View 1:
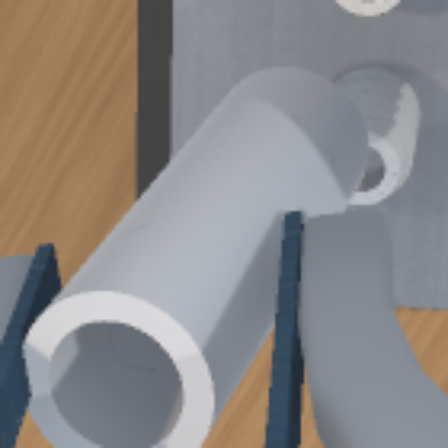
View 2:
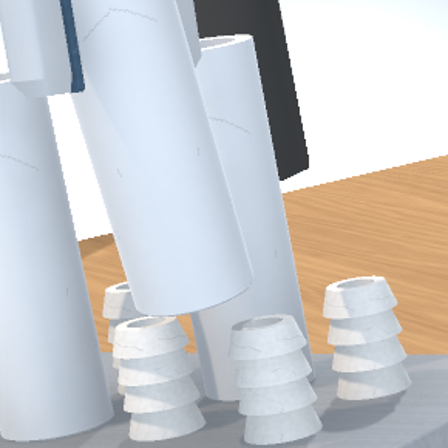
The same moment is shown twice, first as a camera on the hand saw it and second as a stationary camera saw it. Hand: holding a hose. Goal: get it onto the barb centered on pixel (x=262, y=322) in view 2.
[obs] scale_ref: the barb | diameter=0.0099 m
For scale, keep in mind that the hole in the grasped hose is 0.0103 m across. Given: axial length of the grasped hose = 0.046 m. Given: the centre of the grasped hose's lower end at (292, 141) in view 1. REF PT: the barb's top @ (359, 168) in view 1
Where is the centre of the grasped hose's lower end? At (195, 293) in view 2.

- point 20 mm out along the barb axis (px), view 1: (338, 257)
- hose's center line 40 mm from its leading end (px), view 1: (146, 344)
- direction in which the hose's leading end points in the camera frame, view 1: [0.24, -0.23, 0.94]
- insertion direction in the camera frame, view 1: [0.09, -0.22, 0.97]
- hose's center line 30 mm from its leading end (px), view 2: (126, 59)
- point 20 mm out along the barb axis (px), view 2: (232, 164)
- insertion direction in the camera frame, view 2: [0.13, 0.95, 0.29]
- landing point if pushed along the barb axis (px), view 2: (203, 335)
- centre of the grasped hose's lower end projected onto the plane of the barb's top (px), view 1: (299, 120)
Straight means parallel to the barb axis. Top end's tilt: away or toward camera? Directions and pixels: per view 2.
toward
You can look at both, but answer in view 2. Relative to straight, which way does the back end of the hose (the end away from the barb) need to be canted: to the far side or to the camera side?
Far side
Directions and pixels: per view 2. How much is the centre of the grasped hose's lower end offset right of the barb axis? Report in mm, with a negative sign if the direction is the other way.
-7.3
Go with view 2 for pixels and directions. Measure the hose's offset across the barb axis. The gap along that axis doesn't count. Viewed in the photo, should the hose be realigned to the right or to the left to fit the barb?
Right
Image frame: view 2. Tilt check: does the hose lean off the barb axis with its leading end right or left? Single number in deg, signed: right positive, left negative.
5
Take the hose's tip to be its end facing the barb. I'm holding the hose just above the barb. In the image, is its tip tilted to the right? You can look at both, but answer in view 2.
Yes
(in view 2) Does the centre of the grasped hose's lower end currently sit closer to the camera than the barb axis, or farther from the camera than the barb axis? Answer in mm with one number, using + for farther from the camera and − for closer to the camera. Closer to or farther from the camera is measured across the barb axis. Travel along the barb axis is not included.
-1.4
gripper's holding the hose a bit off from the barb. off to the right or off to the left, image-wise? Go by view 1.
to the left
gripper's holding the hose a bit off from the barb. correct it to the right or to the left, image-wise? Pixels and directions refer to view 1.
to the right
